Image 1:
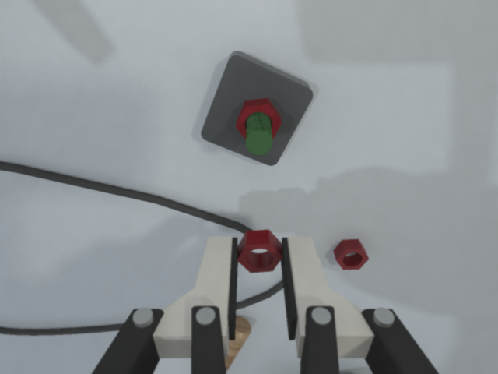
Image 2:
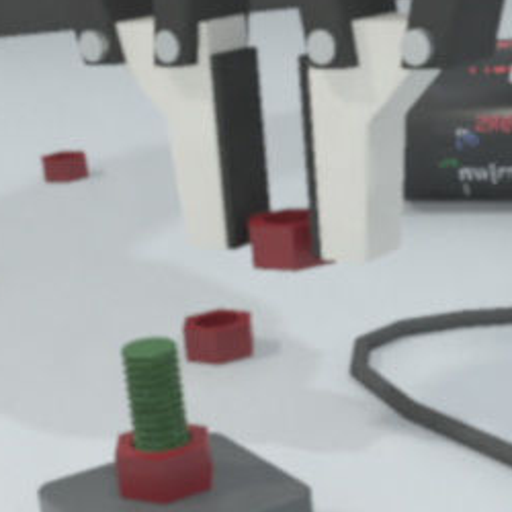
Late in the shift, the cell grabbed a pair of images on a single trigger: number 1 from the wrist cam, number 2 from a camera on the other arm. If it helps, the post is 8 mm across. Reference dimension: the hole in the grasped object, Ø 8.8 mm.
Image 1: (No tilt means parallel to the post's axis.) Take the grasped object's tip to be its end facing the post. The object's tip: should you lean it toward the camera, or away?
away
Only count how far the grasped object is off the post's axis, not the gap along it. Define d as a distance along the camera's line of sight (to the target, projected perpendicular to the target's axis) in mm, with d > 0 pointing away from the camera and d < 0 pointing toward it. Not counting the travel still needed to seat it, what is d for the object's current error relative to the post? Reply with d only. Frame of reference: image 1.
36
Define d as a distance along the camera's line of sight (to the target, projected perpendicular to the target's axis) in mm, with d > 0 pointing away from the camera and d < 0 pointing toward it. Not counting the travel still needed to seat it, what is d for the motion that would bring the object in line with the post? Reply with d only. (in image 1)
-36
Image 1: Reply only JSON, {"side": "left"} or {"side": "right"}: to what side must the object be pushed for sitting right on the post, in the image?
{"side": "right"}
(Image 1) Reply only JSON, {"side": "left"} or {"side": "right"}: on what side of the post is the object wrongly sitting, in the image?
{"side": "left"}
